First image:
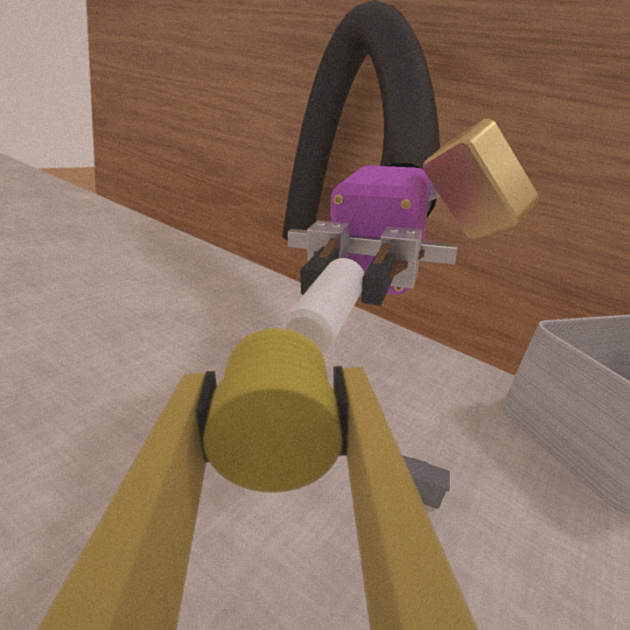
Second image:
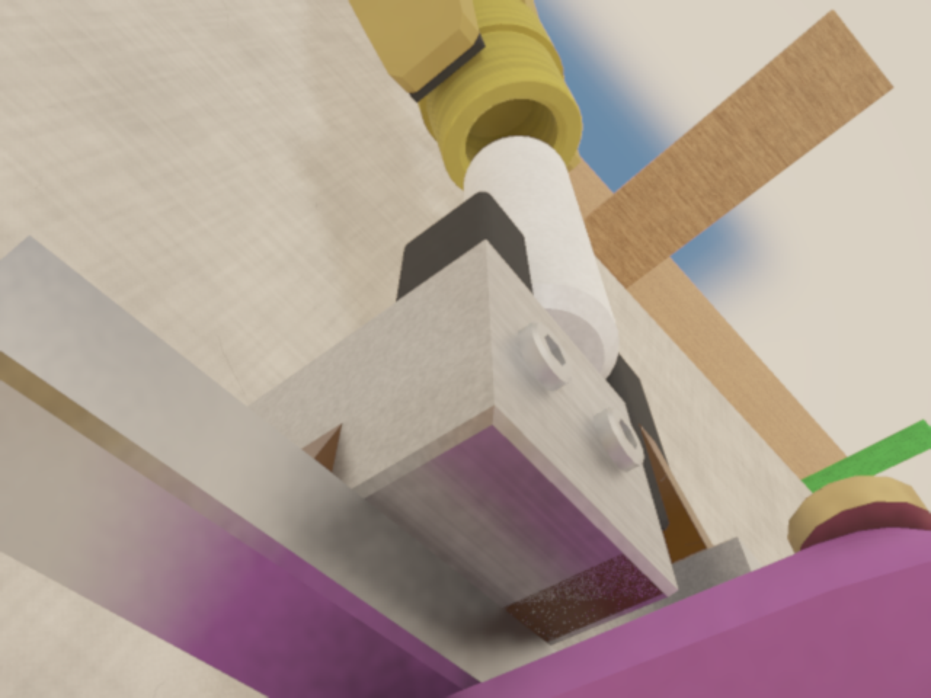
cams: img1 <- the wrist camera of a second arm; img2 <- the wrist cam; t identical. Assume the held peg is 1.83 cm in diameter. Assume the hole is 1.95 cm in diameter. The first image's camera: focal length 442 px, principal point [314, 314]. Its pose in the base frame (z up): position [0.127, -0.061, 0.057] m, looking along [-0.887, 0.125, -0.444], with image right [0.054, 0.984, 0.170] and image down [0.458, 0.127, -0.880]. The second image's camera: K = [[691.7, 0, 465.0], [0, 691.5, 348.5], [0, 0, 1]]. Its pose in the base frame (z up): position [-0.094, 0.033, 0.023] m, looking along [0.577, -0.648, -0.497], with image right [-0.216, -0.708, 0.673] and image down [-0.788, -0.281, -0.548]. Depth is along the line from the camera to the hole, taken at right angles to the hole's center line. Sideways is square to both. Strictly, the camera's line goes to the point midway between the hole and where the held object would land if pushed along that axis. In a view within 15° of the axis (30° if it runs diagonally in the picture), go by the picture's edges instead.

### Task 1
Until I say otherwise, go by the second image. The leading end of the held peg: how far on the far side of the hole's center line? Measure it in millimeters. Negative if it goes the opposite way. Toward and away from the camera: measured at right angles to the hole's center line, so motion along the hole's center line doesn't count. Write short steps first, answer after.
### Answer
The second image: tip at [515, 184], hole at [513, 145]
The first image: tip at [305, 335], hole at [276, 370]
Let g be the gap along the axis, d the offset away from the second image's camera, and s the offset to the right in the second image
s ≈ -2.4 mm
In the second image it looks 6.2 mm out along the axis: 0.65 g + 0.76 d + 0.01 s = 6.2
In the first image it looks 11.9 mm out along the axis: 0.57 g - 0.28 d + 0.77 s = 11.9
Solving: g = 19.8 mm, d = -8.8 mm
=> -8.8

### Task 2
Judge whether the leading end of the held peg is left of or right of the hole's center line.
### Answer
left

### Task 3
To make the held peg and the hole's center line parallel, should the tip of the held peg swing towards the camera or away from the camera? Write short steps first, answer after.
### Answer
Tip at [515, 184]
10 mm back along its center line: [519, 207]
If it were straight, that would be at [531, 222]
The difference has a component of 15.3 px towards the camera
At about 4.22 px/mm, that's 15.3 / 4.22 = 3.6 mm
Its tail end leans asin(3.6 / 10) = 21° that way, so its tip points away from the camera
=> towards

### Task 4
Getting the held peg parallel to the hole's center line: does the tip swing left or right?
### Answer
left
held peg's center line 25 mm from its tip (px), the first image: [327, 303]
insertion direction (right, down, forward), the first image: [0.05, 0.46, -0.88]
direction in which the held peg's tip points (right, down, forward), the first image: [-0.32, 0.45, -0.83]
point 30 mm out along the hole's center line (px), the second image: [557, 249]
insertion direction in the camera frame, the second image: [-0.22, -0.78, 0.58]
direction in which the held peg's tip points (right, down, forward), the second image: [0.00, -0.58, 0.81]
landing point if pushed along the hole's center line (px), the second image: [488, 117]
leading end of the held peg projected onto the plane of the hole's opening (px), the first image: [307, 369]

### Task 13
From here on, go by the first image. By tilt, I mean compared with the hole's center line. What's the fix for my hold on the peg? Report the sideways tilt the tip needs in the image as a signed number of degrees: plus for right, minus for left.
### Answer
22°
